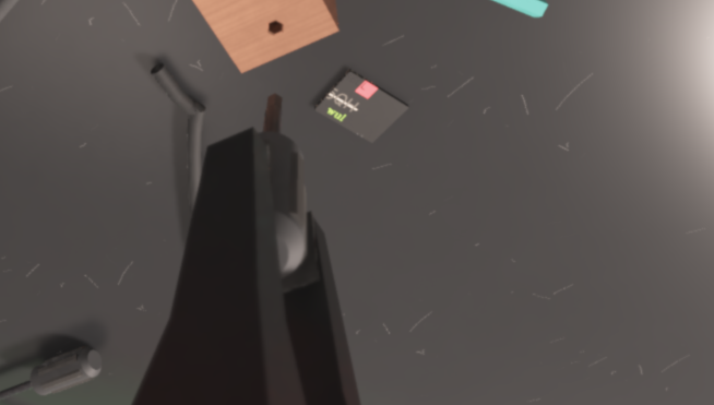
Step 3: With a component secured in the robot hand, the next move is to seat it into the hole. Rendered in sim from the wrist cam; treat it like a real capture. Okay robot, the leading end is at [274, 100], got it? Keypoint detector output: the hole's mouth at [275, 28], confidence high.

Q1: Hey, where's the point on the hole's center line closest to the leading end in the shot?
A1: [274, 90]

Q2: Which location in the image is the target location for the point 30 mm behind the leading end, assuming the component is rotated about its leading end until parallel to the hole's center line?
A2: [274, 167]

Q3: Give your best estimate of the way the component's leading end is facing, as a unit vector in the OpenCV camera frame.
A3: [0.02, -0.44, 0.90]

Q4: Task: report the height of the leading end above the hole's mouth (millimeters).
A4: 35 mm

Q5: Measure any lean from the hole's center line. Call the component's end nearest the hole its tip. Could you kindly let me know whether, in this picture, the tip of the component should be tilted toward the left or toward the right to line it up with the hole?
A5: The tip should be tilted toward the left.

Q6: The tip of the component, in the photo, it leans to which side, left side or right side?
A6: right

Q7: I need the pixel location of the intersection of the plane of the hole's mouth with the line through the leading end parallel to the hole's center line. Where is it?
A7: [275, 38]

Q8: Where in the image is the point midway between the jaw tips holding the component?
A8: [269, 187]

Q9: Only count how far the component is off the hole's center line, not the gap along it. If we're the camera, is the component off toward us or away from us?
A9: away from us

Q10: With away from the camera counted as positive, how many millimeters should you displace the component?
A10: -4 mm

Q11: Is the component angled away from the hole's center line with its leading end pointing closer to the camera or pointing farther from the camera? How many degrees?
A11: Farther, 16°

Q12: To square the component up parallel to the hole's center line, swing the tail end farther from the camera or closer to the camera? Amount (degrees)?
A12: Farther, 16°

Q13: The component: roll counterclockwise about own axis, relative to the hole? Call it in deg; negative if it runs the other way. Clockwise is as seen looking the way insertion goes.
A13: -1

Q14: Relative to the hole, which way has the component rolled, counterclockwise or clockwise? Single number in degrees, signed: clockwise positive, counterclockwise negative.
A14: 1
